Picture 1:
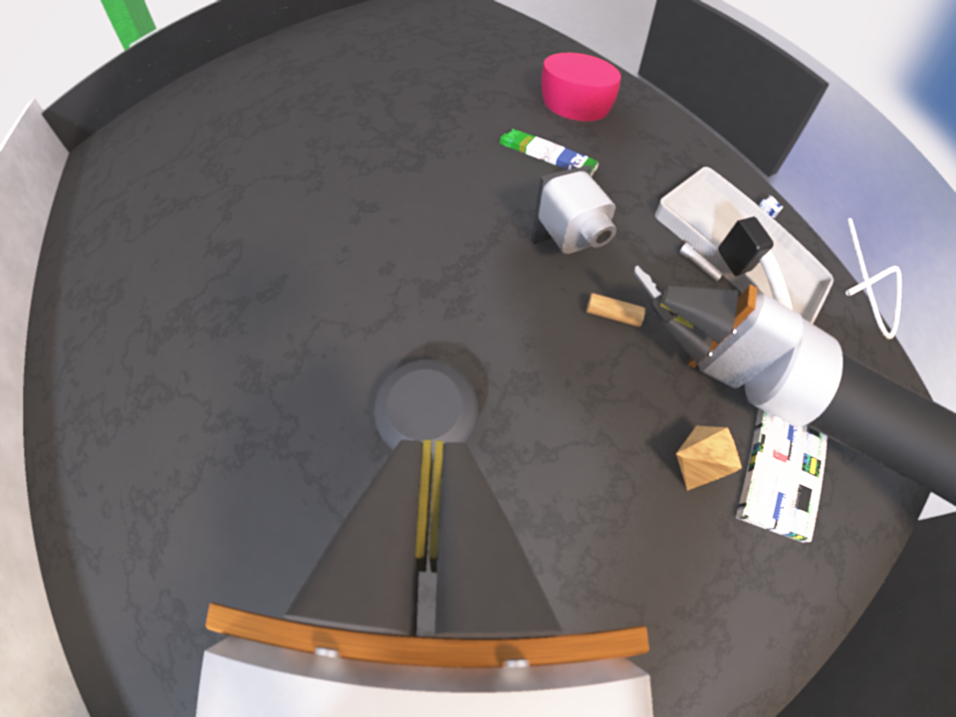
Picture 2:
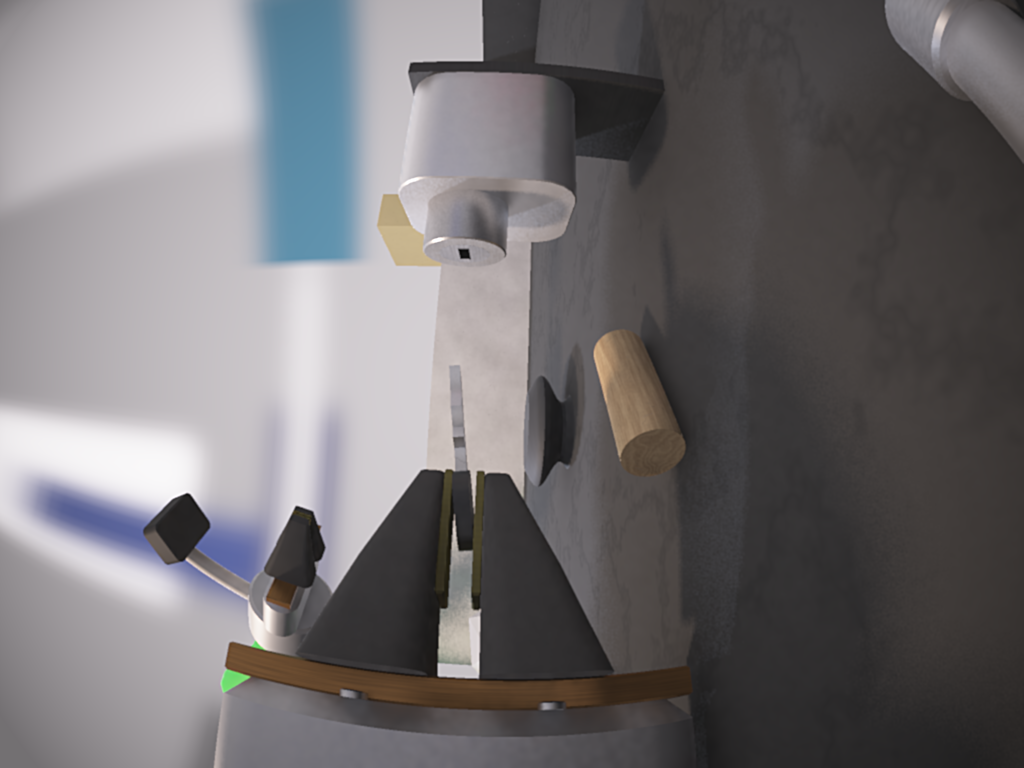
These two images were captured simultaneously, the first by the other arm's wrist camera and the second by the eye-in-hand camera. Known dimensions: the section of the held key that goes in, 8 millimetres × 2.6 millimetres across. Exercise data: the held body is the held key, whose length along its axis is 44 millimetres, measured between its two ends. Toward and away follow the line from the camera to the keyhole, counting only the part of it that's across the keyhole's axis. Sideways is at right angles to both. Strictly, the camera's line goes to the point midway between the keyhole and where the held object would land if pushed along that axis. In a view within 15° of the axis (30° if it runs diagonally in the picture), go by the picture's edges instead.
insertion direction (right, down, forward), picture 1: [-0.41, -0.83, 0.38]
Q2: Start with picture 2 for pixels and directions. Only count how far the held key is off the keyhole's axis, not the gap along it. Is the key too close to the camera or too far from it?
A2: Too close
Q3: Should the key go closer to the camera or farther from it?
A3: Farther
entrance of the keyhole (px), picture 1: (603, 236)
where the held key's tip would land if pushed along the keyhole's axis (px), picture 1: (611, 234)
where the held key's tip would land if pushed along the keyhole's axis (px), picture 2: (462, 244)
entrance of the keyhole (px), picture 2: (464, 253)
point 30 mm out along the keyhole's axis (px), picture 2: (457, 362)
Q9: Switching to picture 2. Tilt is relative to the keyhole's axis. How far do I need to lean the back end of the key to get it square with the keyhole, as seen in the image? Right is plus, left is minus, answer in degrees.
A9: -6°
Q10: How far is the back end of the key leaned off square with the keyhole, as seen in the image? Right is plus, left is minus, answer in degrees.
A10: 6°
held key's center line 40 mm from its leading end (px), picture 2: (466, 530)
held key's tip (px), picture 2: (454, 366)
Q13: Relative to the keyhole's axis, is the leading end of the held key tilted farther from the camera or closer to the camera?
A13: farther
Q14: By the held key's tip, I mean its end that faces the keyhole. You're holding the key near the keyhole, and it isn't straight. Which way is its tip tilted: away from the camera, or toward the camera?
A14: away
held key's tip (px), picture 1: (635, 267)
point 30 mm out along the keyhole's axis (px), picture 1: (626, 268)
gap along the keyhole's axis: 31.8 mm
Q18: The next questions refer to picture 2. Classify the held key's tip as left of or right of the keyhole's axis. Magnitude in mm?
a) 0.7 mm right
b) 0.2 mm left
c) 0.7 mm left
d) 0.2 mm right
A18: c
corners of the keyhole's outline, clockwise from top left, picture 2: (457, 248), (469, 248), (470, 259), (460, 258)
